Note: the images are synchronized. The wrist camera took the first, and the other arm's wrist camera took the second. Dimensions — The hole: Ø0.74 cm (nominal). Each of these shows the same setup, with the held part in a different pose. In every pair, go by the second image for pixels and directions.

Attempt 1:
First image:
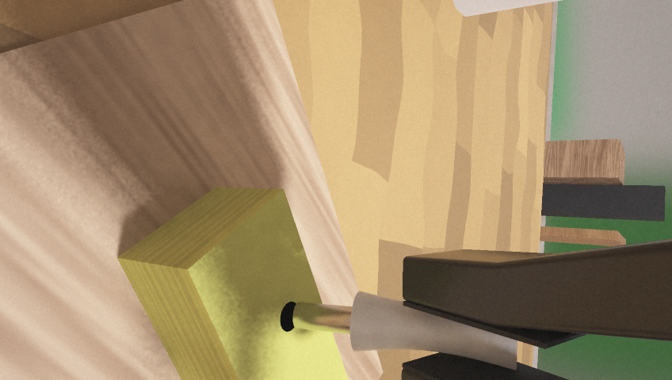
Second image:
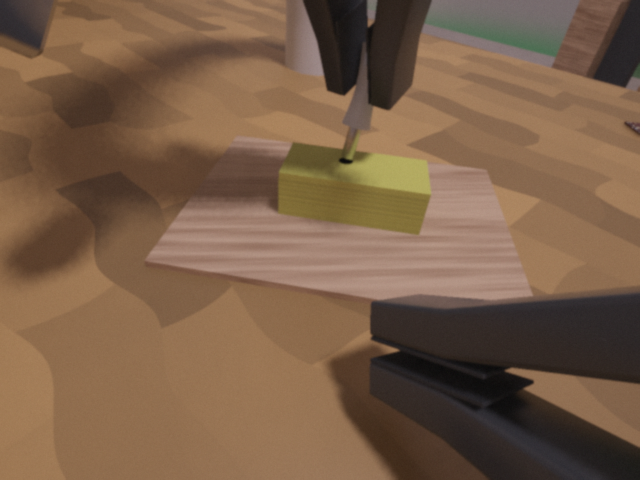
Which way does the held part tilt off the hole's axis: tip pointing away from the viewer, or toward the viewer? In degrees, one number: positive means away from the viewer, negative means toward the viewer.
-14.3

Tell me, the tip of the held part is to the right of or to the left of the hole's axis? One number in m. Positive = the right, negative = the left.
0.000

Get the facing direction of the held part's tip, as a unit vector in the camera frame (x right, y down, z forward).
[-0.24, 0.88, 0.42]

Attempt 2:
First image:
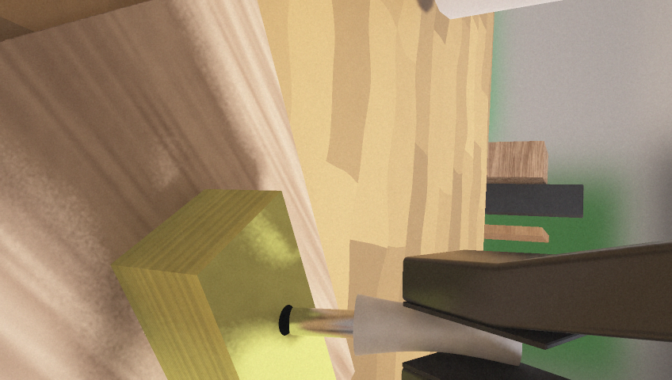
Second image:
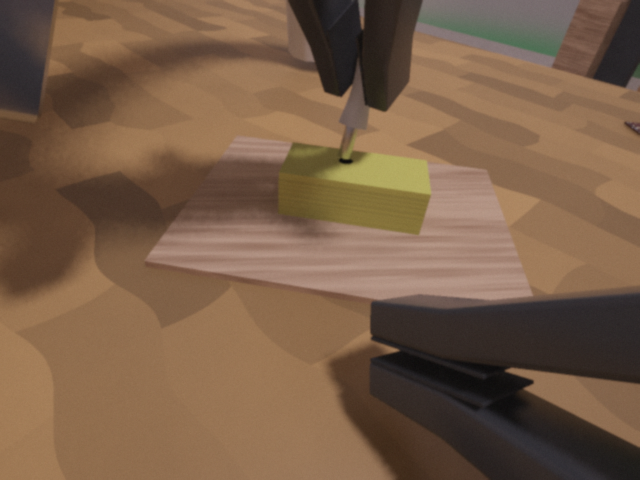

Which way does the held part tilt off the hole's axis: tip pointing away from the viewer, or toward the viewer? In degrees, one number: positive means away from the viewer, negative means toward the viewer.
-15.1

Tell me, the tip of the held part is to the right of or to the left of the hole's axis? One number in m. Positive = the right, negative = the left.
-0.001

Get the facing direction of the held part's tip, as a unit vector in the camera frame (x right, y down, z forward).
[-0.24, 0.88, 0.40]
